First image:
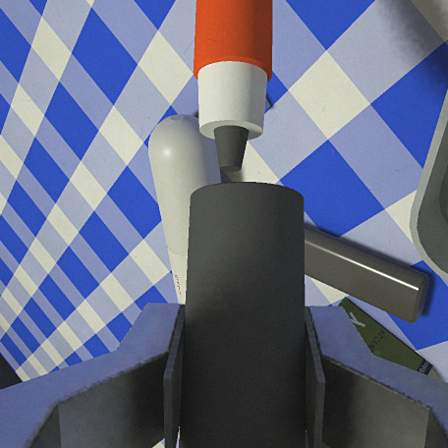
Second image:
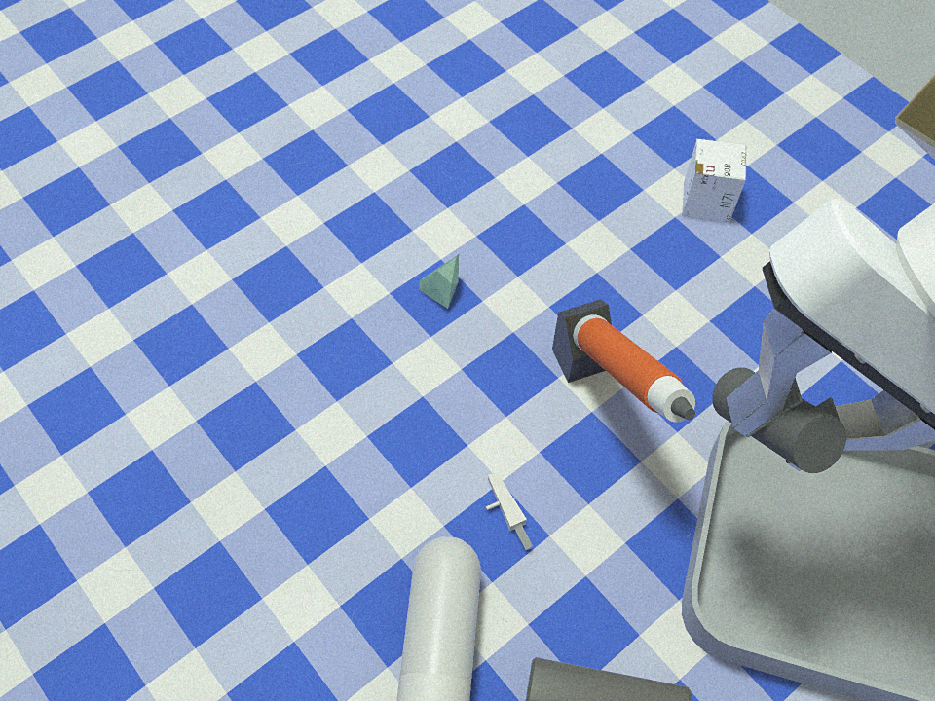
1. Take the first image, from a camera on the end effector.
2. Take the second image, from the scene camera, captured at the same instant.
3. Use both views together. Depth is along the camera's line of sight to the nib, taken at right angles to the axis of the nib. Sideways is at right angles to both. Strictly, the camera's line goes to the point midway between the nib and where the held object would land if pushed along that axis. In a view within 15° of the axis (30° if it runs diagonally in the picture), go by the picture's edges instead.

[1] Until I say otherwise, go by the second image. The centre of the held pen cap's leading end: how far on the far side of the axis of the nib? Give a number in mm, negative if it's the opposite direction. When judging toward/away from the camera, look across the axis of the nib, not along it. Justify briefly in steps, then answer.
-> The second image: leading end at (735, 393), nib at (689, 414)
The first image: leading end at (247, 197), nib at (230, 168)
Let g be the gap along the axis, d the offset away from the second image's camera, and s the offset downward in the second image
s ≈ -16.6 mm
In the second image it looks 7.5 mm out along the axis: 0.61 g + 0.79 d + 0.03 s = 7.5
In the first image it looks 5.0 mm out along the axis: 0.96 g + 0.01 d + 0.27 s = 5.0
Solving: g = 9.9 mm, d = 2.5 mm
Final answer: +2.5
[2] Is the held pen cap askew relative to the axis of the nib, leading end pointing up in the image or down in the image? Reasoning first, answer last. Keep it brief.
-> Leading end at (735, 393)
30 mm back along its center line: (784, 422)
If it were straight, that would be at (781, 426)
The difference has a component of 4.3 px up in the image
At about 2.97 px/mm, that's 4.3 / 2.97 = 1.4 mm
Its tail end leans asin(1.4 / 30) = 3° that way, so its leading end points down in the image
Final answer: Down
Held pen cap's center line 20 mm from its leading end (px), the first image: (245, 312)
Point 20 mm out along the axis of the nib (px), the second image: (716, 436)
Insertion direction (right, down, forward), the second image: [-0.29, -0.35, 0.89]
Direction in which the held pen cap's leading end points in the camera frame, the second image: [-0.31, -0.31, 0.90]
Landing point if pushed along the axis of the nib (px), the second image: (722, 383)
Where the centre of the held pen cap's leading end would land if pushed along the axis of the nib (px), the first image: (248, 144)
